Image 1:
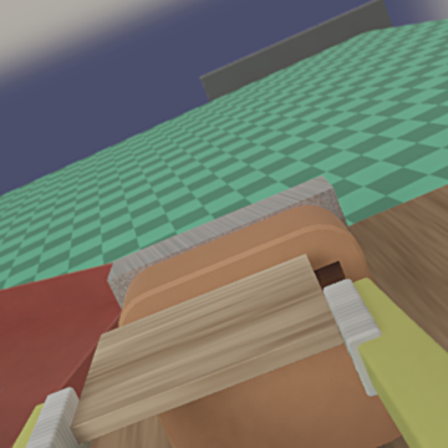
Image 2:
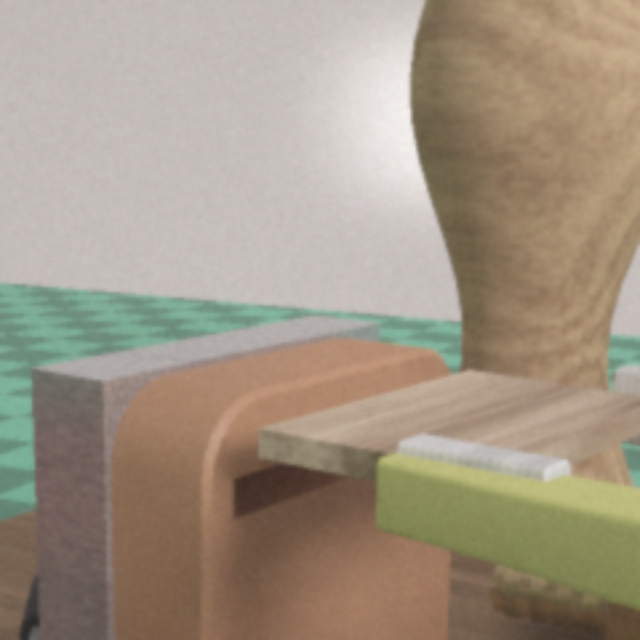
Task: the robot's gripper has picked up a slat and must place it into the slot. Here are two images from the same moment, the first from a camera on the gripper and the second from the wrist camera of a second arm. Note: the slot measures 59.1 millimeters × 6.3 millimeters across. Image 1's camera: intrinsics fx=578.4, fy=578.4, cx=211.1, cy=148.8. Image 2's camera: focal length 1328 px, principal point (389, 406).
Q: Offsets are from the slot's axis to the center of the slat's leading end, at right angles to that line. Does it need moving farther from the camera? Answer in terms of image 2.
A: Yes.

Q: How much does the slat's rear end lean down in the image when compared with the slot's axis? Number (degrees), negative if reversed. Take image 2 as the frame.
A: 0

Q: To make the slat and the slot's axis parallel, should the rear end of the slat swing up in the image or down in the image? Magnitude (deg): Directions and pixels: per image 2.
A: 0°

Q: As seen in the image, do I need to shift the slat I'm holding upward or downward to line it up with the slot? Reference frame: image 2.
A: downward

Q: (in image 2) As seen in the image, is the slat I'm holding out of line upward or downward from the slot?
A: upward

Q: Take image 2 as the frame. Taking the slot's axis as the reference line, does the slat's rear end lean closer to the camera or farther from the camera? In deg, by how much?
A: Closer, 1°
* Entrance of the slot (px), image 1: (243, 310)
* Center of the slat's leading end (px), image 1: (205, 301)
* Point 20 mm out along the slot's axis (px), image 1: (250, 348)
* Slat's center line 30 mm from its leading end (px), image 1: (205, 368)
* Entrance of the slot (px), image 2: (347, 459)
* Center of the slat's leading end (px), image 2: (374, 408)
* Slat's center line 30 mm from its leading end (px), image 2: (547, 438)
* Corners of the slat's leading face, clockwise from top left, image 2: (257, 428), (468, 370), (468, 393), (257, 457)
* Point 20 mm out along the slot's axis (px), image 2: (452, 479)
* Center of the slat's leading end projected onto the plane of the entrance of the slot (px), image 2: (324, 400)
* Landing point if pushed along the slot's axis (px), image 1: (204, 285)
